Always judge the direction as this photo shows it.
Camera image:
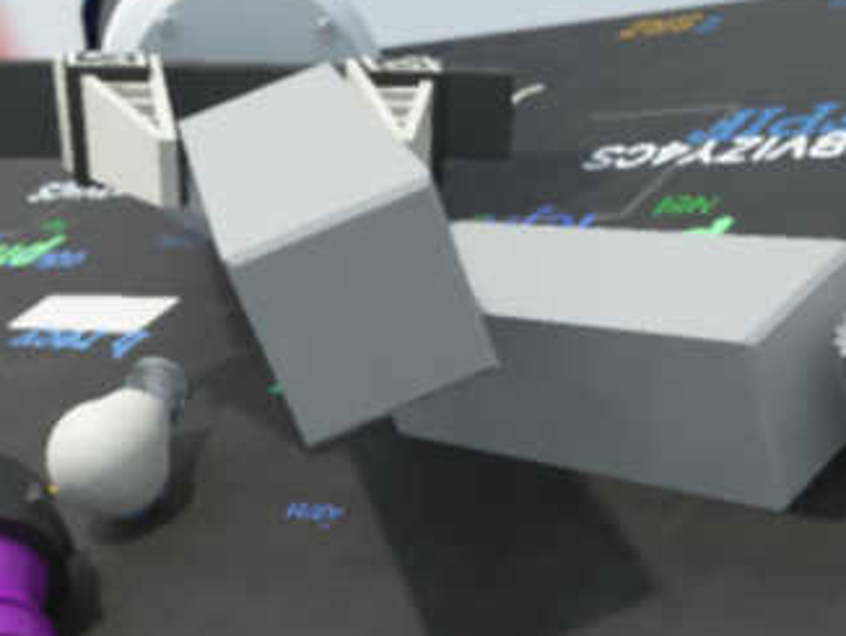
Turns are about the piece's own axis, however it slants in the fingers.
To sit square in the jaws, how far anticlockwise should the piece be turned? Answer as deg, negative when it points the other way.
-22
